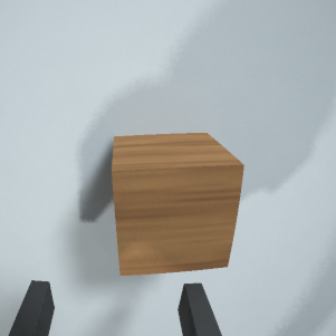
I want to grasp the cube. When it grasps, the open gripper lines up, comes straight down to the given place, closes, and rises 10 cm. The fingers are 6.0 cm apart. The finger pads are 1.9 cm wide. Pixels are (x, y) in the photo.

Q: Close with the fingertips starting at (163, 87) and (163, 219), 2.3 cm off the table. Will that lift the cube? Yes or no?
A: No
